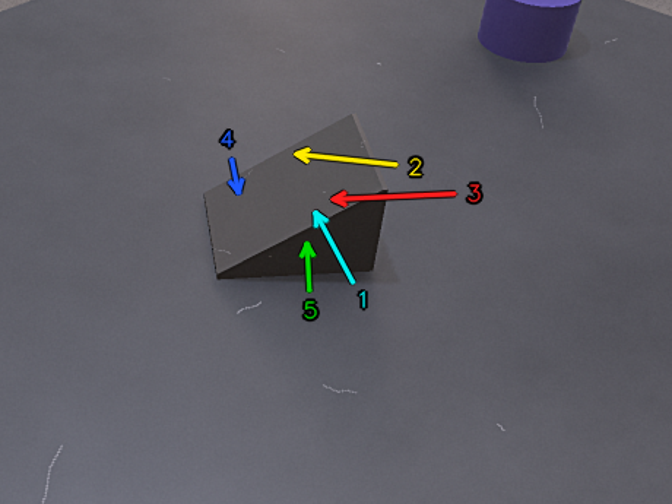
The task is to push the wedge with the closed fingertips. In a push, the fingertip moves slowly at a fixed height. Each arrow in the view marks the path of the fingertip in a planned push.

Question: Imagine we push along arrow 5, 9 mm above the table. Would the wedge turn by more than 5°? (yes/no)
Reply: no

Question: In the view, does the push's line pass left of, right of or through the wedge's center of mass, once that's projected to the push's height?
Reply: Through it

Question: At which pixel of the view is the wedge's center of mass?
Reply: (309, 205)

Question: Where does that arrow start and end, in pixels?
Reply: From (309, 290) to (307, 244)
